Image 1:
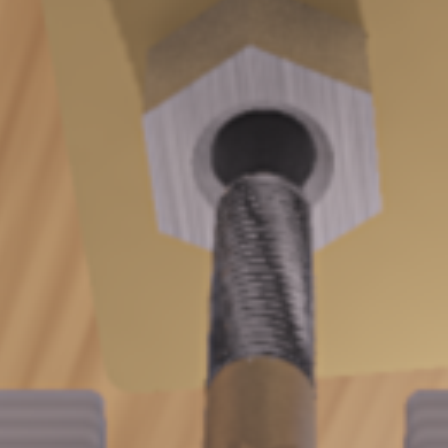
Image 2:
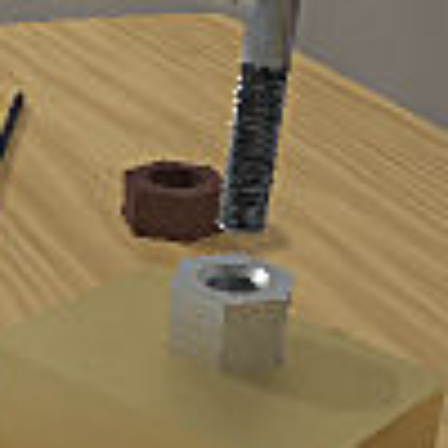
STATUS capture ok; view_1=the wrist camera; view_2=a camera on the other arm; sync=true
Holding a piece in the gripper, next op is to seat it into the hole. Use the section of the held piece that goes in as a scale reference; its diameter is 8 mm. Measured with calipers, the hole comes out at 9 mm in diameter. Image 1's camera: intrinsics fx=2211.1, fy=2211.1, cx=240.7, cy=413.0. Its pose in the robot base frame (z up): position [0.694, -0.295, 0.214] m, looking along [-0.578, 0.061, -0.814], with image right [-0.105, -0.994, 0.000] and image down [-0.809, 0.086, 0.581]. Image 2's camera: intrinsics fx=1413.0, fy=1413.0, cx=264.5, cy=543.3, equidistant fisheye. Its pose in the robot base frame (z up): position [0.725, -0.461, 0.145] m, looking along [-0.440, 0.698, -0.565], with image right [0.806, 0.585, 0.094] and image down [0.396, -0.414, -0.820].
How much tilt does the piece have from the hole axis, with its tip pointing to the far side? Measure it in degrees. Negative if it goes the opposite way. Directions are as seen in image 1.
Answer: 2.9

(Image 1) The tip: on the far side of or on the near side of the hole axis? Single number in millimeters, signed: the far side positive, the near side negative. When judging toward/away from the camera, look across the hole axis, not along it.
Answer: -0.5

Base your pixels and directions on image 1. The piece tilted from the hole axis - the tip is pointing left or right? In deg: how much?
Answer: Right, 0.8°
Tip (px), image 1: (263, 216)
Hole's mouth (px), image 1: (263, 164)
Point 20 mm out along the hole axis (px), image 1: (265, 292)
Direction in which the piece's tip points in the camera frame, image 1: [0.02, -0.54, 0.84]
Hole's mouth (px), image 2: (233, 277)
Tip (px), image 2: (240, 226)
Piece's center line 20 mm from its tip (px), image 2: (258, 109)
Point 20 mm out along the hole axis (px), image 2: (244, 163)
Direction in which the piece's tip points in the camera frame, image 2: [-0.14, 0.80, 0.58]
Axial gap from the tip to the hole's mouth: 9.3 mm
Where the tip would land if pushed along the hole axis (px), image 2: (235, 278)
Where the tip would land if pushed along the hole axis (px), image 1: (262, 159)

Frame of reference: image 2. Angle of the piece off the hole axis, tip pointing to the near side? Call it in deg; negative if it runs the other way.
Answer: -1.2
